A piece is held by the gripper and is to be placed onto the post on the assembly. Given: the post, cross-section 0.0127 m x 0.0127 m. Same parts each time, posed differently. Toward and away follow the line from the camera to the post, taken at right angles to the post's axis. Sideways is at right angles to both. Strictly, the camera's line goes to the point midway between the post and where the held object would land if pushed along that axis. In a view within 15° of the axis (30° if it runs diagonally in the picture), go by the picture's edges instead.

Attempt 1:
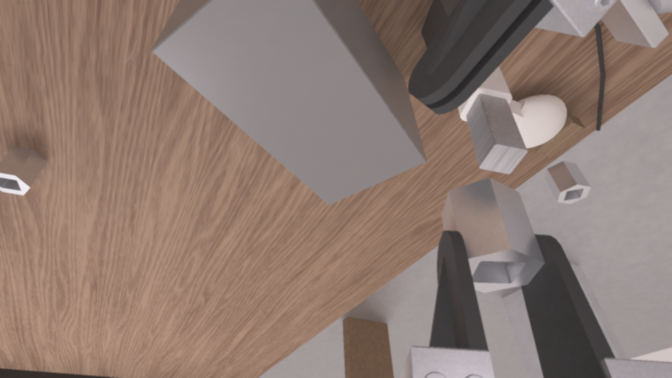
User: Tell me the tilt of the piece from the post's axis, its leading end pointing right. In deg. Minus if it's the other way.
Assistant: -0.9
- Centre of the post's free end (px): (502, 159)
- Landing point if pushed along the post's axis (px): (469, 167)
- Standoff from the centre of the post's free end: 18 mm

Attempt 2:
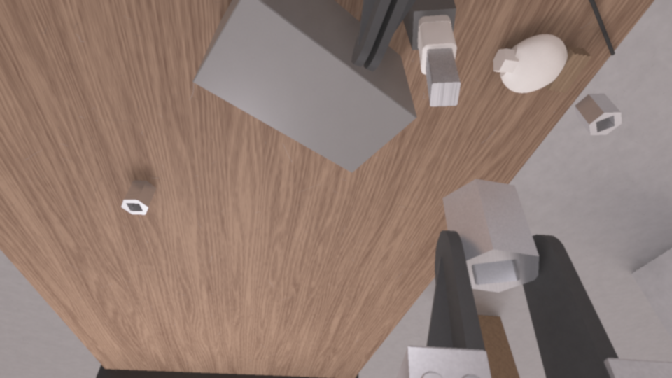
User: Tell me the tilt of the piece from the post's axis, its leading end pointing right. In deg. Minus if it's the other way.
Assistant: -1.2
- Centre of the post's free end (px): (444, 94)
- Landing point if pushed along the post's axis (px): (456, 94)
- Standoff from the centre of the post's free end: 65 mm

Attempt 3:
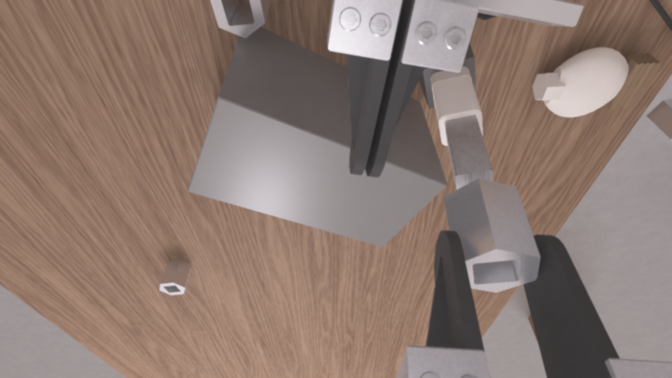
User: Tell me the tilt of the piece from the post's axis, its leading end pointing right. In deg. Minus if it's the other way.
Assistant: 0.0
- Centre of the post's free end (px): (474, 184)
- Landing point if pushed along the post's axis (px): (474, 184)
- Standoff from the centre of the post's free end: 9 mm

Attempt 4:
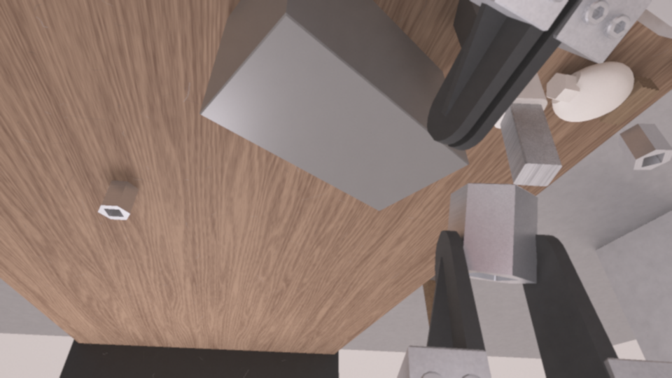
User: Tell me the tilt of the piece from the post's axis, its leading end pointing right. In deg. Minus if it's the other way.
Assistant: +12.8
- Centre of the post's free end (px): (536, 175)
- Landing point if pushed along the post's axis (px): (486, 160)
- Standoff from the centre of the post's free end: 15 mm

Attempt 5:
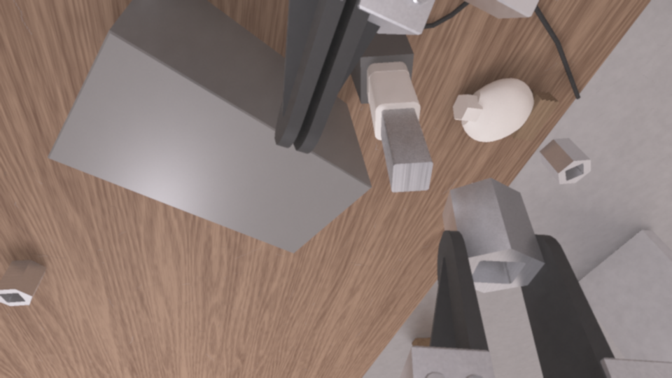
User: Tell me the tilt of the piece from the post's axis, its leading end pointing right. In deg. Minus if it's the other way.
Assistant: +6.9
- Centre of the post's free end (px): (411, 177)
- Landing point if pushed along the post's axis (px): (477, 198)
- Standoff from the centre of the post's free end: 2 mm

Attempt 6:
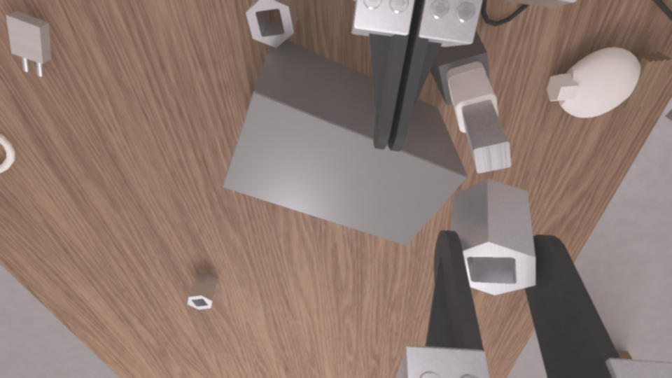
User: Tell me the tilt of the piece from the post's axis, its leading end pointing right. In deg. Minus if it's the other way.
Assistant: +9.9
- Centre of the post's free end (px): (492, 158)
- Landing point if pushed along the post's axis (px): (478, 165)
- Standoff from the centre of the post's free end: 23 mm

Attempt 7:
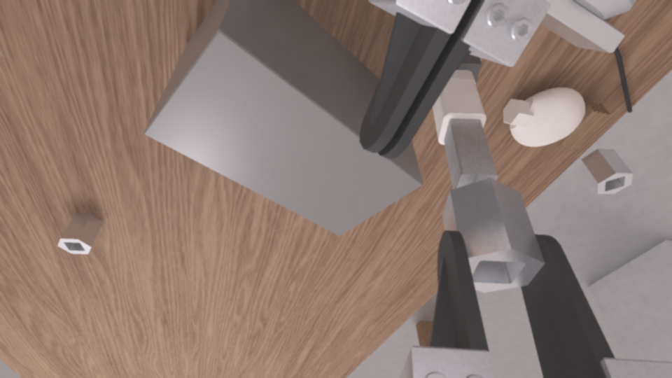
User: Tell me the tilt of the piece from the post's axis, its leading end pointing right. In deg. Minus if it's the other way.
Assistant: 0.0
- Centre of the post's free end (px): (475, 186)
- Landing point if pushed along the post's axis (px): (475, 186)
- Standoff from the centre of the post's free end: 8 mm

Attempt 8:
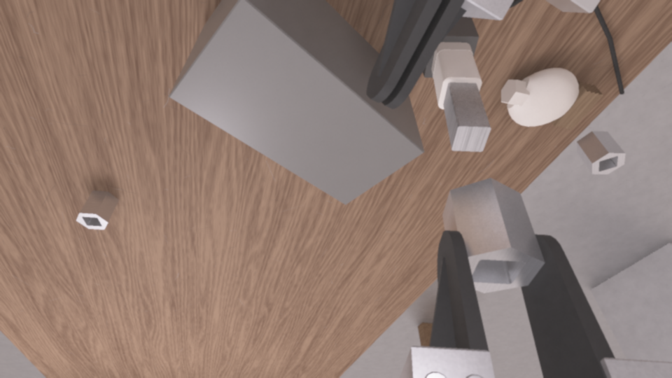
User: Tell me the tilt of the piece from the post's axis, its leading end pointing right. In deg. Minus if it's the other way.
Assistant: -0.5
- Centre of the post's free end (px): (470, 139)
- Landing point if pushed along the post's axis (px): (465, 144)
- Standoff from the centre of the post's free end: 32 mm
